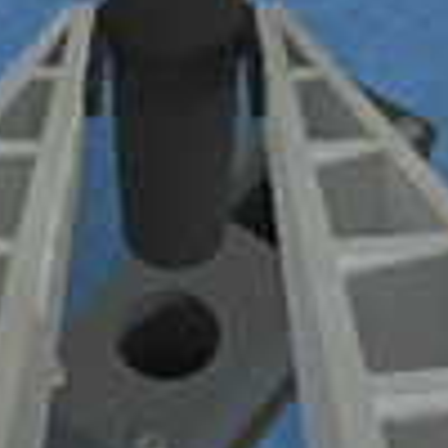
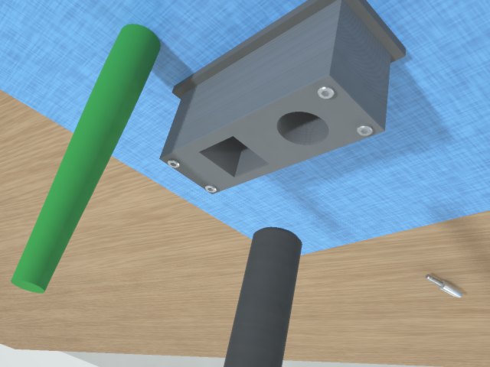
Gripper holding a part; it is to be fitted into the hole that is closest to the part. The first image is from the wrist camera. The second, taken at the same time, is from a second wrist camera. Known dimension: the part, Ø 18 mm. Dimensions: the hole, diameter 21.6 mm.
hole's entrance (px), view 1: (167,334)
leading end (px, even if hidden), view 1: (174,228)
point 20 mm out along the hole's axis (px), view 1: (167,298)
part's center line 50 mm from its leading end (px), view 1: (174,75)
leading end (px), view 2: (278,236)
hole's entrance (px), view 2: (302,129)
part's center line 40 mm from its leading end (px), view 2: (256,347)
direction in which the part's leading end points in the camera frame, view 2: [0.21, -0.83, 0.52]
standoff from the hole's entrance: 50 mm
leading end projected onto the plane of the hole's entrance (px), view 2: (298,129)
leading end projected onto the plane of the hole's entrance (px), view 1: (174,330)
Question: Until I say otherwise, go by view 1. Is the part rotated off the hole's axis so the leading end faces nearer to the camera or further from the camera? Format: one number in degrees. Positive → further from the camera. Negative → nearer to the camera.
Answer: -0.1
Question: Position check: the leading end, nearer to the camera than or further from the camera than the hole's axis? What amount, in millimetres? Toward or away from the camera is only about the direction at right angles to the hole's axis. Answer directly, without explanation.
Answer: further, 1 mm
